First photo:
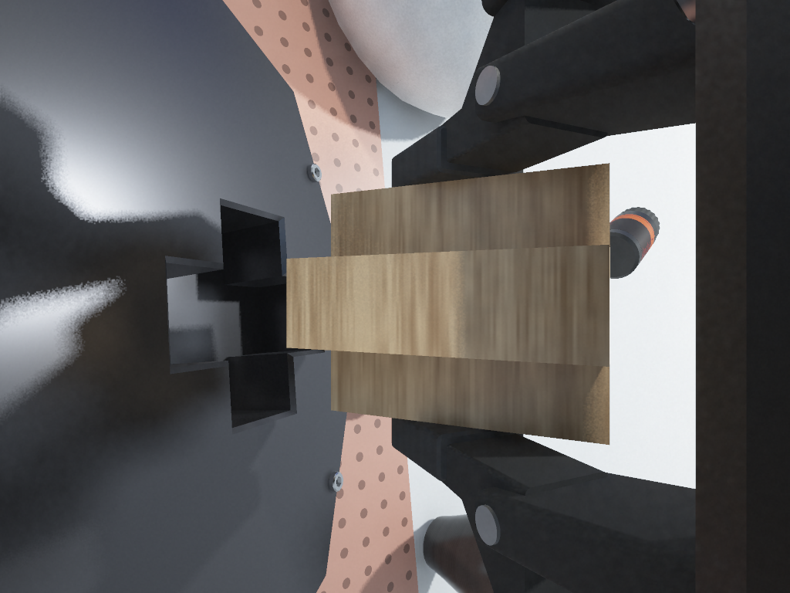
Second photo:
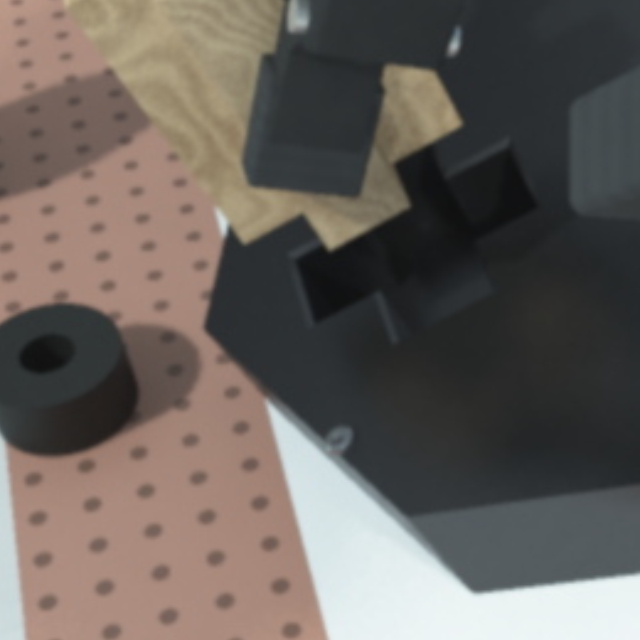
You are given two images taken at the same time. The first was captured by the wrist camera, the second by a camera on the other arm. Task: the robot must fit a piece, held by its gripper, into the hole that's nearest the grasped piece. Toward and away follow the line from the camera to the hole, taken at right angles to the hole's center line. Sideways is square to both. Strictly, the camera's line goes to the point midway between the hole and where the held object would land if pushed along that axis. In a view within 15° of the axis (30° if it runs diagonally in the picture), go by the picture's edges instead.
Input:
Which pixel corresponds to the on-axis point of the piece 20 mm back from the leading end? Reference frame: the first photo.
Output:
[443, 302]

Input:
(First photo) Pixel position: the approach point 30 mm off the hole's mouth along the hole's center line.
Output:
[384, 300]

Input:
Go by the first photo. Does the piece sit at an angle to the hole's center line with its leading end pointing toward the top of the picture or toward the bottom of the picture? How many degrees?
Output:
6° up

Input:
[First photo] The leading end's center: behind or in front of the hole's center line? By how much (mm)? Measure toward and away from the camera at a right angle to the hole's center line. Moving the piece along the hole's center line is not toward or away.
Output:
3.1 mm behind

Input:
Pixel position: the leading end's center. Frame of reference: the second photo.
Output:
[344, 162]

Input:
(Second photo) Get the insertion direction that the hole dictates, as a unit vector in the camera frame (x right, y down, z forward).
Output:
[0.33, 0.53, 0.78]

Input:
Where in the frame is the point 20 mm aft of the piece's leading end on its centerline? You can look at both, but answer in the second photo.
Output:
[284, 68]

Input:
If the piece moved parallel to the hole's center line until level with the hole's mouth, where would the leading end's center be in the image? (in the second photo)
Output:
[396, 240]

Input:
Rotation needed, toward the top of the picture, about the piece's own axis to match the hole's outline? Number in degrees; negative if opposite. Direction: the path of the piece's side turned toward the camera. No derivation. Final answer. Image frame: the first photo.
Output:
2

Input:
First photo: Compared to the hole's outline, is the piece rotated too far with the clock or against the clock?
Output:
against

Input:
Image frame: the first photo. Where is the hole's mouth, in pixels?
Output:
[261, 314]

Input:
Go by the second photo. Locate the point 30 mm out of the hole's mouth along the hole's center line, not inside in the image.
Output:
[333, 112]

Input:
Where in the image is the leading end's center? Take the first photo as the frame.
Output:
[350, 301]

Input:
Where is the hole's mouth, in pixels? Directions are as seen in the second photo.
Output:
[410, 230]

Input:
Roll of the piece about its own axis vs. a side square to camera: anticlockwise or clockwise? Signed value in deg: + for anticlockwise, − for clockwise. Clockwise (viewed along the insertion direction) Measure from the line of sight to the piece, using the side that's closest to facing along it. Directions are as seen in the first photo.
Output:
1

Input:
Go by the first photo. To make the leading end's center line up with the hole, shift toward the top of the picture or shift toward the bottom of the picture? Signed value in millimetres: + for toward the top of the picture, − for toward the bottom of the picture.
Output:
-0.4

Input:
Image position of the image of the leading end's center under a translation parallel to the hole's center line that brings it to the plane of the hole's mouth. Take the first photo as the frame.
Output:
[270, 311]
